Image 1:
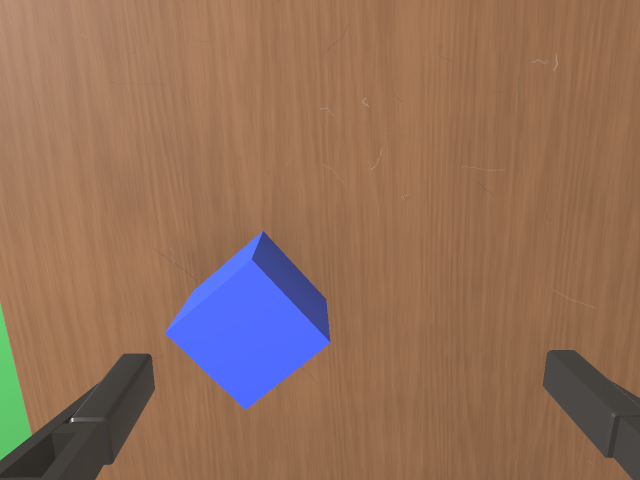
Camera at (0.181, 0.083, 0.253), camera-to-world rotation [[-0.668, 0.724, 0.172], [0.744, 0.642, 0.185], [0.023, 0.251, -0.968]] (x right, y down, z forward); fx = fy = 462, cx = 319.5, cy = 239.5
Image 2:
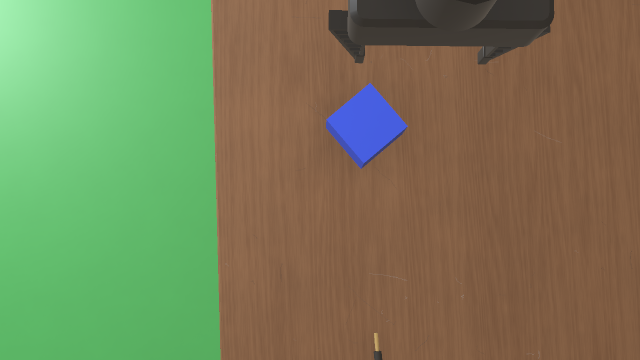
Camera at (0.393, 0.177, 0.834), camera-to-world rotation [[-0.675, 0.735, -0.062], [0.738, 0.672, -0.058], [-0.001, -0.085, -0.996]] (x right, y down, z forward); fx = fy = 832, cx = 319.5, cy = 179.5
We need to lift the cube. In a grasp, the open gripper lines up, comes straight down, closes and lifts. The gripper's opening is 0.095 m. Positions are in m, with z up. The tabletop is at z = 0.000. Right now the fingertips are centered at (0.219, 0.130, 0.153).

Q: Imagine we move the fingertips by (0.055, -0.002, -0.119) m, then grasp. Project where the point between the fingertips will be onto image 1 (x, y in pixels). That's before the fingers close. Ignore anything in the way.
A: (254, 318)

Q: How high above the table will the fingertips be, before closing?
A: 0.034 m

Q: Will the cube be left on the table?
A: No.

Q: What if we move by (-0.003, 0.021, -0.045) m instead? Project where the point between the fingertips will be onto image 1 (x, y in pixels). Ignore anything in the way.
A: (389, 332)
